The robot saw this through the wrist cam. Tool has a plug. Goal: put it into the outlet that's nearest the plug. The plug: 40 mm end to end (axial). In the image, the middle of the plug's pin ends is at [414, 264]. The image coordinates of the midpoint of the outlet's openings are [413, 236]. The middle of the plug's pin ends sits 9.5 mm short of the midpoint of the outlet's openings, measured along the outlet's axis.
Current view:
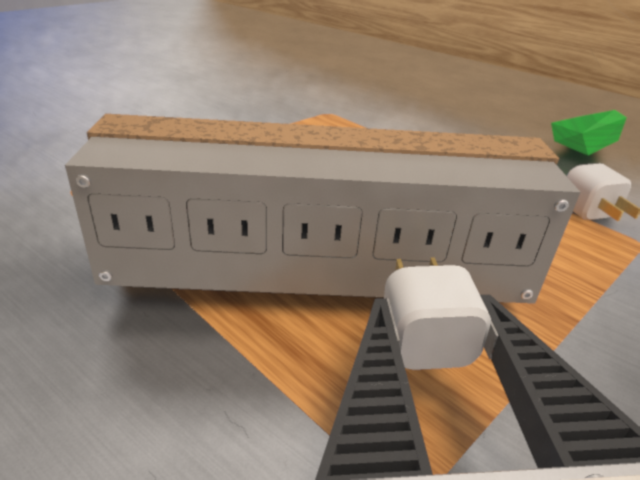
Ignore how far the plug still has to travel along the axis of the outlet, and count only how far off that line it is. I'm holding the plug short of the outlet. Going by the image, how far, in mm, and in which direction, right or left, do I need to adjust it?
2.4 mm, right

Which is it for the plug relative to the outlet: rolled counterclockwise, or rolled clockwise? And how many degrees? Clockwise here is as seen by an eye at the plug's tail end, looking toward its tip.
counterclockwise, 3°

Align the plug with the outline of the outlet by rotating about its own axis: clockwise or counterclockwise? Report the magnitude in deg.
clockwise, 3°

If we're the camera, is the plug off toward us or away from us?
away from us

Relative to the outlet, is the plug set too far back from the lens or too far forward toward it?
Too far back from the lens, 5.6 mm.

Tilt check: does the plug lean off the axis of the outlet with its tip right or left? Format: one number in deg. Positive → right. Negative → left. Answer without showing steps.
-3

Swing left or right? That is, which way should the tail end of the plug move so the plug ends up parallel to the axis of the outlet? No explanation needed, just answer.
left

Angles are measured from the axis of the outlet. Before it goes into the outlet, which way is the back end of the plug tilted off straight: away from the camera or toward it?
The back end is tilted 2° away from the camera.

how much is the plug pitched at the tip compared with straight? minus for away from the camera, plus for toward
+2°

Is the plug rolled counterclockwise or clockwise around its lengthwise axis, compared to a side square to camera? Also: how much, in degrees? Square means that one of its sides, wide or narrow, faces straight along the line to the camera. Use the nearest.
clockwise, 21°
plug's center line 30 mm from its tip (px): [434, 321]
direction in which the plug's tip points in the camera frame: [-0.06, -0.58, 0.81]
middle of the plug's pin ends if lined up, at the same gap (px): [417, 250]
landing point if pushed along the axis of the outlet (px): [410, 249]
